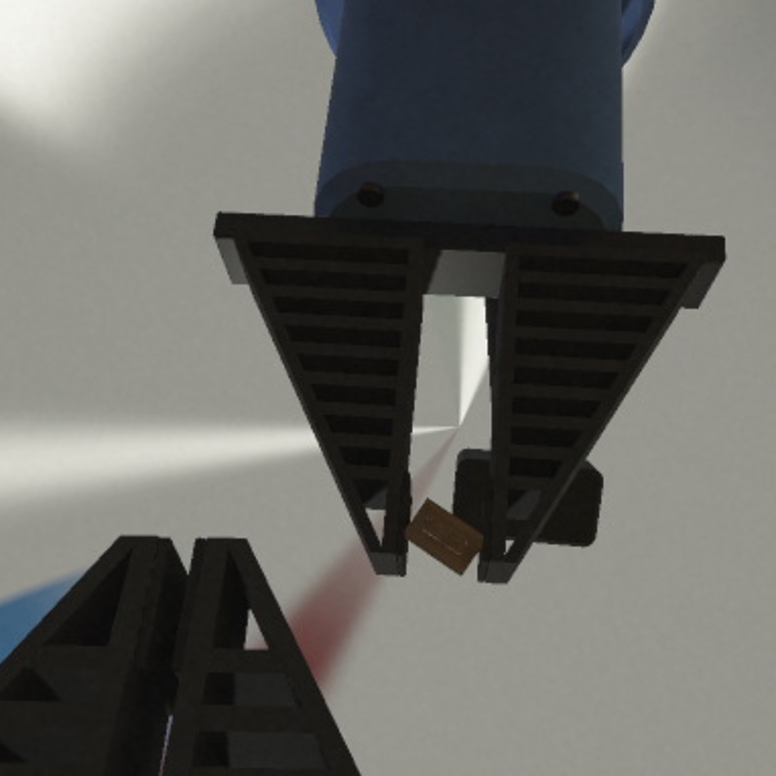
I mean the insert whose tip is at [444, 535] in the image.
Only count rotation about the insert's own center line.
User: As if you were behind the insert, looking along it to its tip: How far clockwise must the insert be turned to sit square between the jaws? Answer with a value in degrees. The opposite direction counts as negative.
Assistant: +30
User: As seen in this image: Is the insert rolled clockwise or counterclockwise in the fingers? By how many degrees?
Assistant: clockwise, 30 degrees
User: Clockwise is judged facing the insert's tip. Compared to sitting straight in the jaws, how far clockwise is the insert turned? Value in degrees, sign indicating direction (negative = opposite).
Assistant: +30
